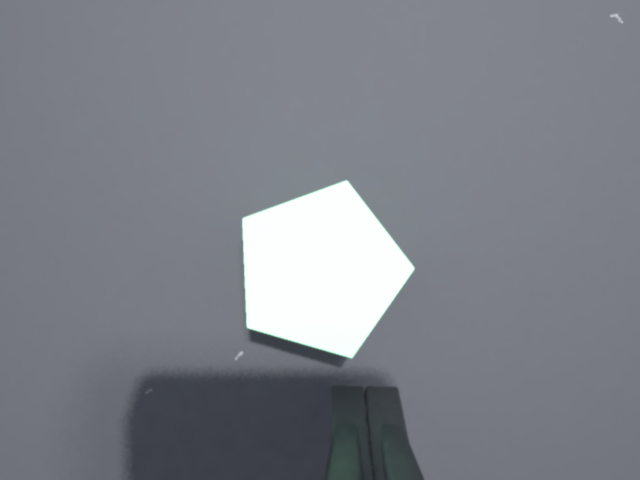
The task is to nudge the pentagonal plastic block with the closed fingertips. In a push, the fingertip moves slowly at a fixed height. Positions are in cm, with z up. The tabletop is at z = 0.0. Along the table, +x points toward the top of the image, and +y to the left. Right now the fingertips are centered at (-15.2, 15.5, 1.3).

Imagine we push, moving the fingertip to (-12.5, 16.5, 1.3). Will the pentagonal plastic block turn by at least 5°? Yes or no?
No
